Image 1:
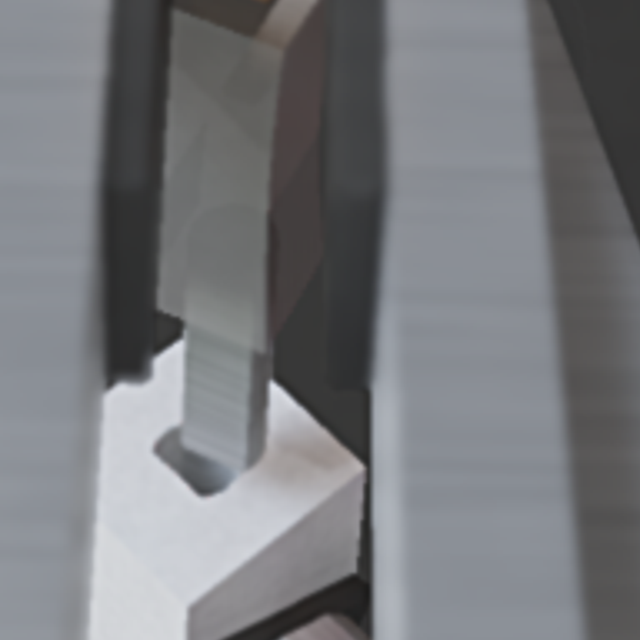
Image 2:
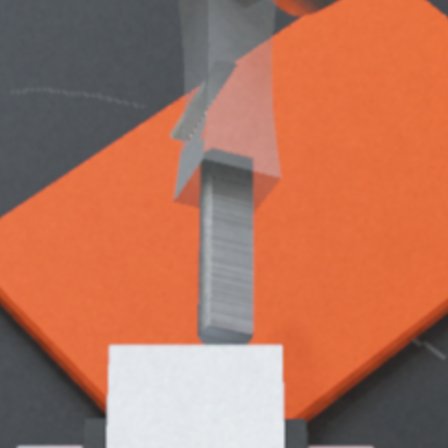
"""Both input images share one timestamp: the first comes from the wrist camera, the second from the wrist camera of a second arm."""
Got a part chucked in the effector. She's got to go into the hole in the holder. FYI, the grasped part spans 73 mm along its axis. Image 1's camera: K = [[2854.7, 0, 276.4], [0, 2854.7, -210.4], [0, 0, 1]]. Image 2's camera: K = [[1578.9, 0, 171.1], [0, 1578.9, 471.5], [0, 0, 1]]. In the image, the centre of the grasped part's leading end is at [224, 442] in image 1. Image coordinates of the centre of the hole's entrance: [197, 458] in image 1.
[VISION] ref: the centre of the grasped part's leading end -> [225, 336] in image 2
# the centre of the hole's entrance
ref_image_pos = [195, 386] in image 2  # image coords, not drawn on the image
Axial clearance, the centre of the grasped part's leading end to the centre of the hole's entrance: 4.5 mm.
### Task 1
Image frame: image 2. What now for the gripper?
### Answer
Twist the part 22° clockwise, as seen from its tail end. Shift the part 2.4 mm left. Then guide it straight in.
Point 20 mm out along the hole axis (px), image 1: [202, 229]
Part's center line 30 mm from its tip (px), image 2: [227, 46]
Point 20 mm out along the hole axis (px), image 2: [196, 182]
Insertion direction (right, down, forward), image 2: [-0.01, 0.90, -0.43]
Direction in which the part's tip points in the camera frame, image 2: [-0.02, 0.90, -0.43]
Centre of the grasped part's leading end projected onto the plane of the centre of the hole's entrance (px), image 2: [225, 384]
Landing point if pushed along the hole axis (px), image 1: [222, 489]
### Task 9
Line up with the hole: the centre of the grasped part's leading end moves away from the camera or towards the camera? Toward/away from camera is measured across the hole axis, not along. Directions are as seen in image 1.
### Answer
Away
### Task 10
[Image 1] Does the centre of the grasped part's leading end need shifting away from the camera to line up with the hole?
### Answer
Yes
